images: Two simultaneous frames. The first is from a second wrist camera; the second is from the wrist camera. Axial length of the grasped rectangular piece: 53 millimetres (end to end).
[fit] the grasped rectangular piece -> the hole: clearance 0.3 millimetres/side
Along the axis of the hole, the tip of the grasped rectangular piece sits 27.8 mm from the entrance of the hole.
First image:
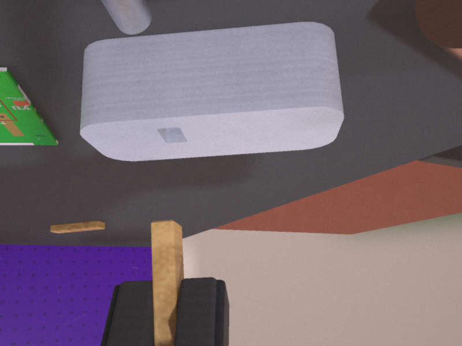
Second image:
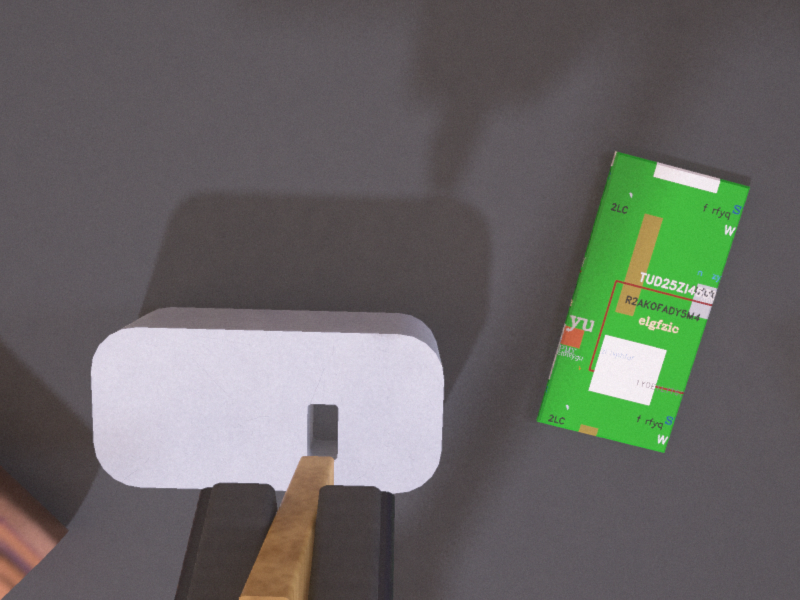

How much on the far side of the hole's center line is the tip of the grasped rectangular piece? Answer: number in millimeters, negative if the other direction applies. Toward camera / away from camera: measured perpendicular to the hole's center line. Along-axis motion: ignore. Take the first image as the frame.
-1.1
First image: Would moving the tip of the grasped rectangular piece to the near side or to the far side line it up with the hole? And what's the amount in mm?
far side, 1.1 mm
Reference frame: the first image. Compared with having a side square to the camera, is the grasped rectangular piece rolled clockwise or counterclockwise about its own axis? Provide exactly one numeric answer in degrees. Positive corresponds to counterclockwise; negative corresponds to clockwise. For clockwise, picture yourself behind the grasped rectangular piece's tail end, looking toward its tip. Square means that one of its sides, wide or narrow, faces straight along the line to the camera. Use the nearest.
12.6
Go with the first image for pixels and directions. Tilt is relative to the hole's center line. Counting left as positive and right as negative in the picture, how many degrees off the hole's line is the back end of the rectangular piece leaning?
-1.8°
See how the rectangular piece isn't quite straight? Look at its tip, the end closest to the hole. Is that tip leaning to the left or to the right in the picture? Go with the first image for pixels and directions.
Left
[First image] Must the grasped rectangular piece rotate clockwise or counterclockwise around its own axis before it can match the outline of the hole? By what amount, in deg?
0.0°
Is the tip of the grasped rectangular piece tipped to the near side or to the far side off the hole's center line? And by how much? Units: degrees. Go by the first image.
near side, 0.5°
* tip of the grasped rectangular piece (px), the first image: [166, 223]
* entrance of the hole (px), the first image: [172, 135]
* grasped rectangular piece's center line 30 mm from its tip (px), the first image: [170, 331]
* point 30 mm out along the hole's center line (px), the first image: [173, 231]
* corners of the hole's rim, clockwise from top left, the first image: [156, 128], [179, 127], [187, 141], [166, 143]
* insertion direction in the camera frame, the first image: [-0.04, -0.96, 0.27]
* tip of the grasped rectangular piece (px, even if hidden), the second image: [317, 487]
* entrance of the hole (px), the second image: [322, 432]
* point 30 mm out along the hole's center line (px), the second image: [307, 484]
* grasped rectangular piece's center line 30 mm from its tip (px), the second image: [292, 561]
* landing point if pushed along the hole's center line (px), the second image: [329, 438]
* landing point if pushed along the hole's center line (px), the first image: [166, 134]
